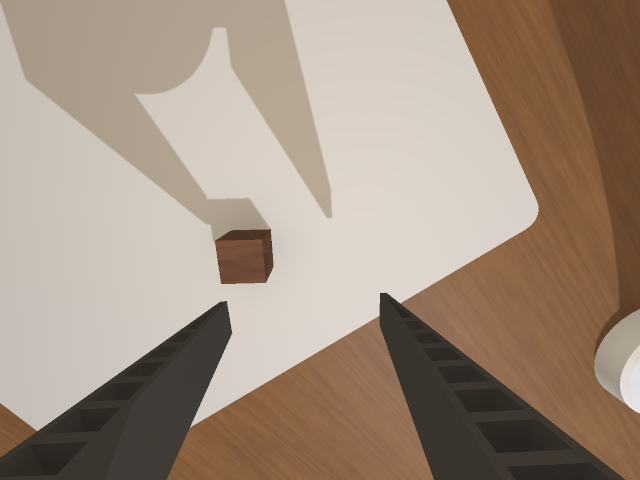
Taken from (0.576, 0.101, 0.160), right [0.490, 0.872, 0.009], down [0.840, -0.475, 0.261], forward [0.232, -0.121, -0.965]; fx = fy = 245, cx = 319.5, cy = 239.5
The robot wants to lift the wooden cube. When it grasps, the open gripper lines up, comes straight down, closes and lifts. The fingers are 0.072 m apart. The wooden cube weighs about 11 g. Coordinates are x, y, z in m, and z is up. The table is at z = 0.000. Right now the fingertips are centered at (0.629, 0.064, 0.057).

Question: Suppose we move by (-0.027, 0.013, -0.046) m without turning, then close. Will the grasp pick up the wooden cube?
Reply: No

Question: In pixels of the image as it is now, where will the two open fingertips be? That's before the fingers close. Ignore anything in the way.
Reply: (247, 233) and (361, 227)

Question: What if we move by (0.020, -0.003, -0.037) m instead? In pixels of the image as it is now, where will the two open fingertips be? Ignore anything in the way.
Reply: (263, 310) and (374, 304)

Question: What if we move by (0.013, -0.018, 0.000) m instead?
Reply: (215, 352) and (359, 345)

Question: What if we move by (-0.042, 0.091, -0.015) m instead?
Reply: (353, 140) and (511, 131)
